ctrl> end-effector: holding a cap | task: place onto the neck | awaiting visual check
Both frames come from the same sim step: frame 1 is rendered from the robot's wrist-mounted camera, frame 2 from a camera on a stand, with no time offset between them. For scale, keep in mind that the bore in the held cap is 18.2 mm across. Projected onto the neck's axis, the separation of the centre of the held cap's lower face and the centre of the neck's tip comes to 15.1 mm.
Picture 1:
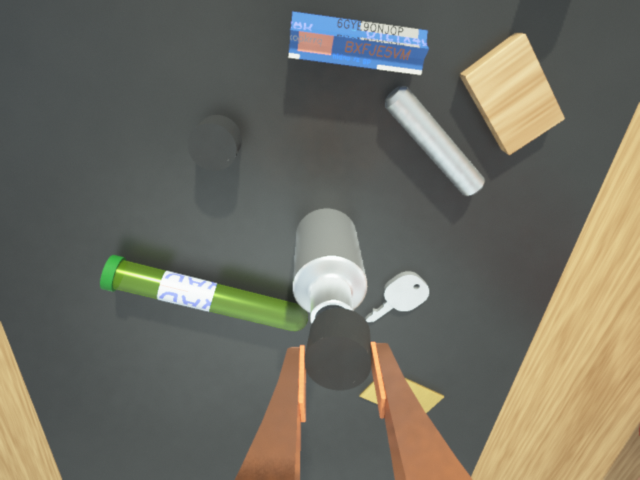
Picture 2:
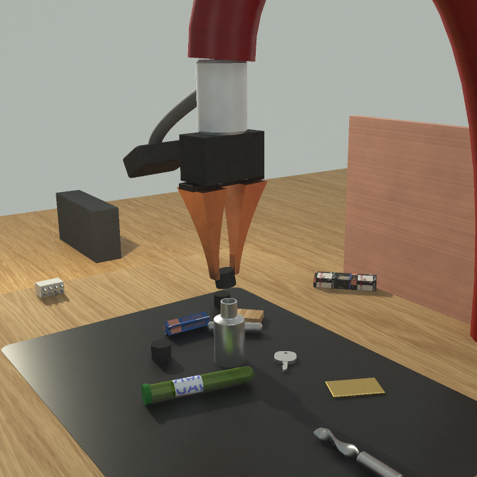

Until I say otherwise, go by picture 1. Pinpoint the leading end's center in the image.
[340, 332]

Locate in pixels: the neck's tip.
[332, 318]

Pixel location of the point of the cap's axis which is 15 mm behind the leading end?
[337, 360]

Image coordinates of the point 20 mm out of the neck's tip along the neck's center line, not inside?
[335, 355]

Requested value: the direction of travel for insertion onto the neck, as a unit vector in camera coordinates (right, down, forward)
[-0.02, -0.49, 0.87]

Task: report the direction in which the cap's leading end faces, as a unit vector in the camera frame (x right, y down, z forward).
[0.09, -0.38, 0.92]

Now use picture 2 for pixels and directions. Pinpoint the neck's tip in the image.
[228, 300]

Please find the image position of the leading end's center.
[226, 285]

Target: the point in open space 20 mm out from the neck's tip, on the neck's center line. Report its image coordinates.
[228, 282]

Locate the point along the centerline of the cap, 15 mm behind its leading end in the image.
[223, 272]

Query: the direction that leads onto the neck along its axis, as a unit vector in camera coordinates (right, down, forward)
[0.01, 0.96, 0.28]

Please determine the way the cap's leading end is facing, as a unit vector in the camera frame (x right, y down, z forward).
[0.17, 0.95, 0.26]

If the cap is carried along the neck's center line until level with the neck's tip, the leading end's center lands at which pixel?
[226, 298]

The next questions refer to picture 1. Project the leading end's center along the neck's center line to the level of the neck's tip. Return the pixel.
[337, 306]

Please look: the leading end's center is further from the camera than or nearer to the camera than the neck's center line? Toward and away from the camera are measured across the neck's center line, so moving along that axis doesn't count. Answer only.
Nearer

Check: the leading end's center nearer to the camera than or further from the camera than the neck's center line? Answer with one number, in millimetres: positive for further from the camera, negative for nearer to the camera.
-6.1

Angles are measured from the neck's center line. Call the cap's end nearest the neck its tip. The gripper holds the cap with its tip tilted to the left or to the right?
The tip is tilted to the right.

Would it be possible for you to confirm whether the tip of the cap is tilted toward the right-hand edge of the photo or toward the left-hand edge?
It is tilted toward the right-hand edge.

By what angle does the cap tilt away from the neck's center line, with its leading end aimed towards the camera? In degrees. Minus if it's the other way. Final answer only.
-7

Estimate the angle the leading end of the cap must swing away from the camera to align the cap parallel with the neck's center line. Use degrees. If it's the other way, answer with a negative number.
-7

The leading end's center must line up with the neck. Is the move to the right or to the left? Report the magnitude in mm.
Left, 2.4 mm

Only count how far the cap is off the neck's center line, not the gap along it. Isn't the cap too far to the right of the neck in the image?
Yes

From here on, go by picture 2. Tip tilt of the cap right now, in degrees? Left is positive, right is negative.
-9°

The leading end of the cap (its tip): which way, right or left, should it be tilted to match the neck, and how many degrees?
Left, 9°
